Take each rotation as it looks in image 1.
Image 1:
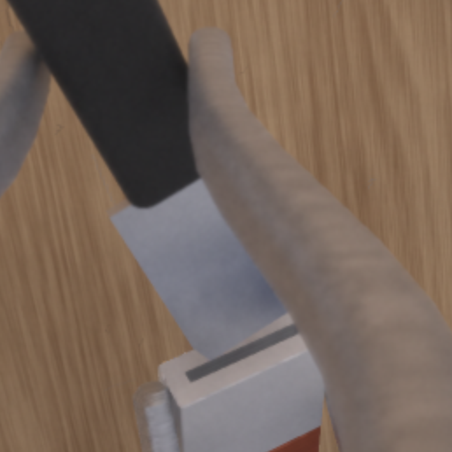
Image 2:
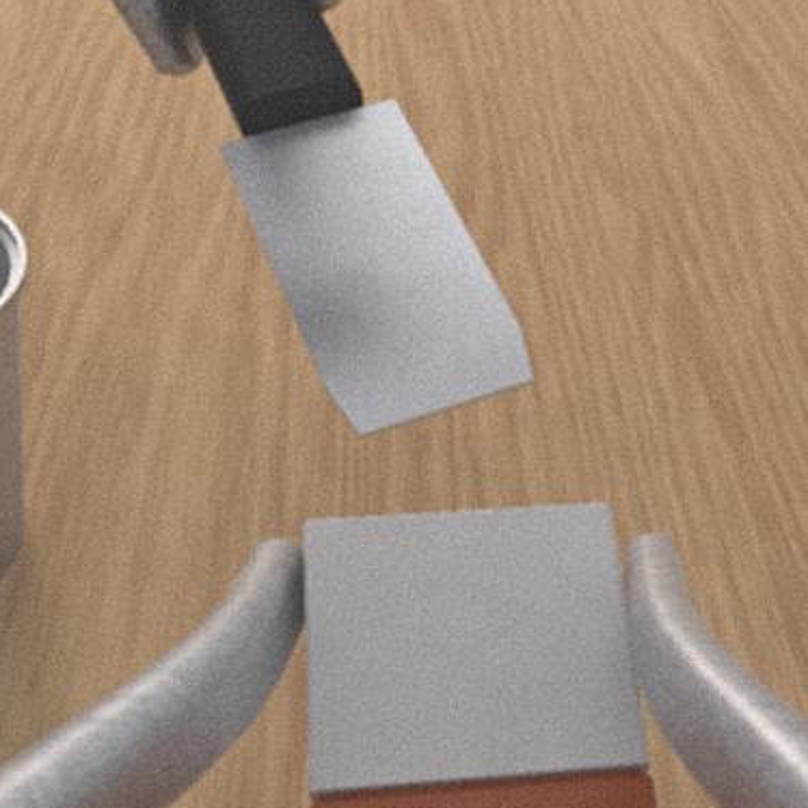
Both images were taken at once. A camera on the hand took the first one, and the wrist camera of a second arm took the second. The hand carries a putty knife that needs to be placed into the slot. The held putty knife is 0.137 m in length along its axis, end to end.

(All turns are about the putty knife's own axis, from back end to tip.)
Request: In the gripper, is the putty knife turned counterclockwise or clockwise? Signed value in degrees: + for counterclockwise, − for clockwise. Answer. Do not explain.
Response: 26
